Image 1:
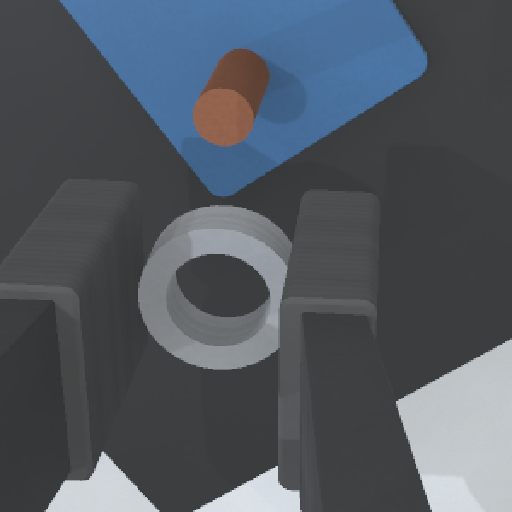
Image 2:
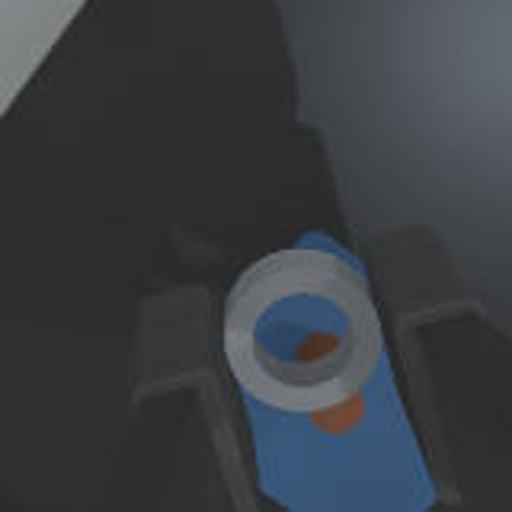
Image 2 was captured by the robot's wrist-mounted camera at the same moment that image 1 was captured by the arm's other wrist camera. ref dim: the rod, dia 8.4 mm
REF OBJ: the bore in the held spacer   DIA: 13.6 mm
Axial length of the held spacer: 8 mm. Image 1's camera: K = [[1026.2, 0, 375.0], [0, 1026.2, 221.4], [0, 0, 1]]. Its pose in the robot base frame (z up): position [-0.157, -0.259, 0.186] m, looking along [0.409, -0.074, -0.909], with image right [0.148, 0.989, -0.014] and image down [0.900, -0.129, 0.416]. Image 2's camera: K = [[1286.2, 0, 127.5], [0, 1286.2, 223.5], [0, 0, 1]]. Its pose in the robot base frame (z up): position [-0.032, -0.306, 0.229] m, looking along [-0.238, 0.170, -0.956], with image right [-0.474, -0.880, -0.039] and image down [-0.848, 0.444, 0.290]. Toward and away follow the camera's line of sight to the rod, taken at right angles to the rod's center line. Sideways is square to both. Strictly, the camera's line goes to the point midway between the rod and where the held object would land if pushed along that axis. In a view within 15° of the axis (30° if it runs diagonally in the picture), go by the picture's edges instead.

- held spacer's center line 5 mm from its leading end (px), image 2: [301, 332]
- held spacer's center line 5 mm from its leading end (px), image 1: [221, 290]
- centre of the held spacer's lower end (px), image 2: [299, 318]
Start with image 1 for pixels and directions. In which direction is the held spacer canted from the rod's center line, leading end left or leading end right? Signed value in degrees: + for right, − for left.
-1
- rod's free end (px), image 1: [223, 117]
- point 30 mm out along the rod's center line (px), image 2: [363, 509]
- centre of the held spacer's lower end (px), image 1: [225, 274]
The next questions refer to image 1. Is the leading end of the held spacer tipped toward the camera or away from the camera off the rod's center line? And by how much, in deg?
away, 1 deg
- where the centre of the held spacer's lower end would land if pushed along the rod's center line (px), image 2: [293, 294]
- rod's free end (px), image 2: [336, 408]
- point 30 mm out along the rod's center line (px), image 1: [182, 205]
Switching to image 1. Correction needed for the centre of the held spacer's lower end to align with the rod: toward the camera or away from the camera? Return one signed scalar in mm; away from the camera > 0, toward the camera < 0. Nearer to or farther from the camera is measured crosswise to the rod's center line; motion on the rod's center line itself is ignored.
-17.6
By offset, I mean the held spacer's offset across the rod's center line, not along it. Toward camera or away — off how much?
17.6 mm away from the camera.
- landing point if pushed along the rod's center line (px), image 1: [235, 243]
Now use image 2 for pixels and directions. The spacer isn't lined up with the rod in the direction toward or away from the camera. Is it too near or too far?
Too near
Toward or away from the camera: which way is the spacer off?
Toward the camera
